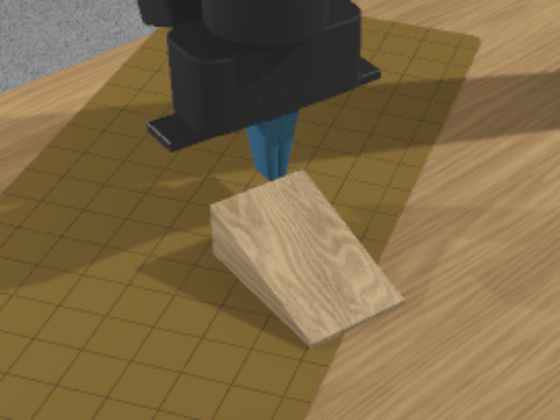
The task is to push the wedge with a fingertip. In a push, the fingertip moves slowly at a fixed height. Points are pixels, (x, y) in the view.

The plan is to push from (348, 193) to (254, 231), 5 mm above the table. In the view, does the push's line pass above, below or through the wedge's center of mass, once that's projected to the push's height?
Above it

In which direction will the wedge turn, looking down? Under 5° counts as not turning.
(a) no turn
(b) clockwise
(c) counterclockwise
c
